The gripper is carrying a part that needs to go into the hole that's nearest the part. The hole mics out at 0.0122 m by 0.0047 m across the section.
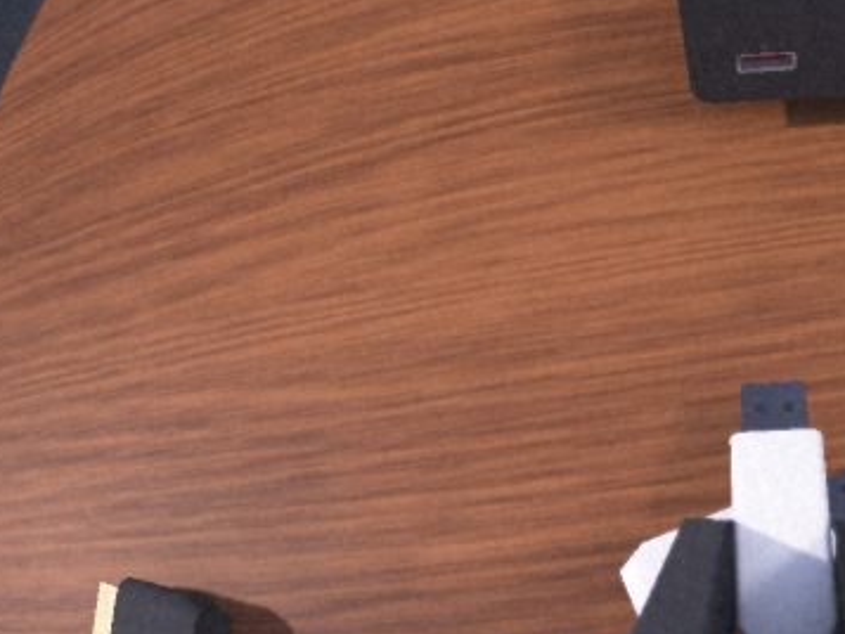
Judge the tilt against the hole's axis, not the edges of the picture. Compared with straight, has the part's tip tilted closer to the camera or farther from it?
Farther from the camera.
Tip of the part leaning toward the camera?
No
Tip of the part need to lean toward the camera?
Yes
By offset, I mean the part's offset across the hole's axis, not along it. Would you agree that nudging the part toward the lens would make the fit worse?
No
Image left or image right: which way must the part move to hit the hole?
Image right
